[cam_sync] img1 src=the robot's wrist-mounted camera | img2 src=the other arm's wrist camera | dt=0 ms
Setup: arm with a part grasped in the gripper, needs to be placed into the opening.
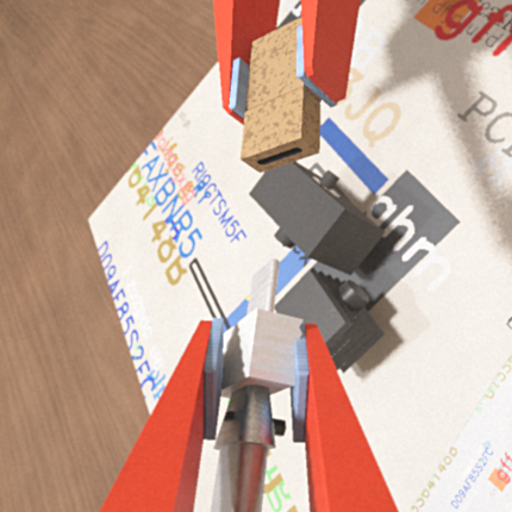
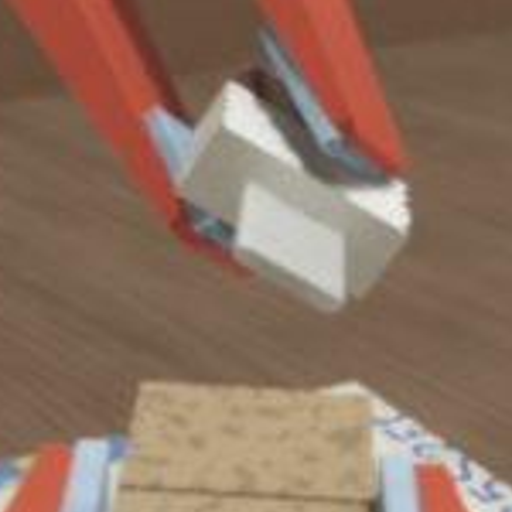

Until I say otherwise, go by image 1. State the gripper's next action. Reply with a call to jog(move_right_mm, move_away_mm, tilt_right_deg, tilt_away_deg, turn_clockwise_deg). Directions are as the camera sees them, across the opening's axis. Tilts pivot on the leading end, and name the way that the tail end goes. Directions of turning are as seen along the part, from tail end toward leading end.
jog(1.3, -1.2, 3, 4, 30)

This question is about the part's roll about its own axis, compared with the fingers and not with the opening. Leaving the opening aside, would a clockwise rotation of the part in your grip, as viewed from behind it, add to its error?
Yes

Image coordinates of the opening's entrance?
(279, 156)

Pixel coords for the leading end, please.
(265, 268)

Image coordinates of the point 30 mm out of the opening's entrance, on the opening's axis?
(270, 275)

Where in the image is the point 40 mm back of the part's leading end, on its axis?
(239, 476)

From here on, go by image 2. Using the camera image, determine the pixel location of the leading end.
(288, 279)

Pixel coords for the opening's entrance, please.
(254, 431)

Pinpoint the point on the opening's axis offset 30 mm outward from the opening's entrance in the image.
(271, 268)

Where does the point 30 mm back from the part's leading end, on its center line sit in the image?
(296, 144)

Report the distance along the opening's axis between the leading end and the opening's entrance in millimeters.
28 mm

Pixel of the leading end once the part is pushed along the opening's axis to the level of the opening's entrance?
(276, 434)

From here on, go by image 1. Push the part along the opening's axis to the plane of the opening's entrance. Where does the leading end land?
(273, 158)
